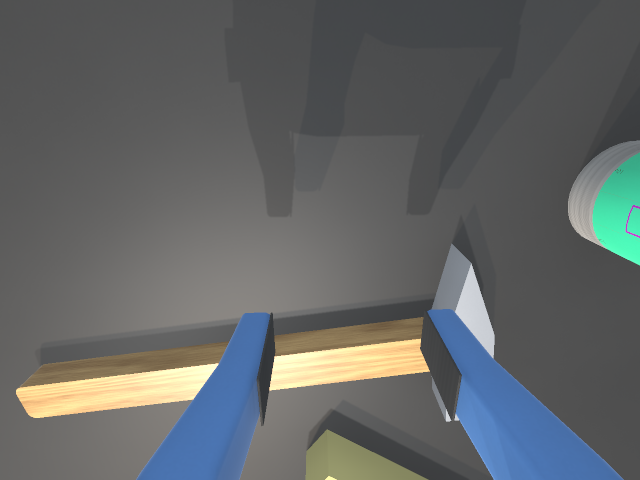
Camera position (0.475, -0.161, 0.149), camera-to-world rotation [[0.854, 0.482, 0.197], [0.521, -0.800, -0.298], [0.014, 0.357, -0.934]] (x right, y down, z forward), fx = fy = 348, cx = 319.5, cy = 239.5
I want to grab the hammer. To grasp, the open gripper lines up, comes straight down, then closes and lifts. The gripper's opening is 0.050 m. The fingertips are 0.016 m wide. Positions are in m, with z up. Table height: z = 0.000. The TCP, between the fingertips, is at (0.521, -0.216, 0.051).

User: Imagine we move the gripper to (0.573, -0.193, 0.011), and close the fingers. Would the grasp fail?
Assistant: No

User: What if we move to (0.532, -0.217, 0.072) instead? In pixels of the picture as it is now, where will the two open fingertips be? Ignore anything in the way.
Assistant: (298, 396) and (471, 392)
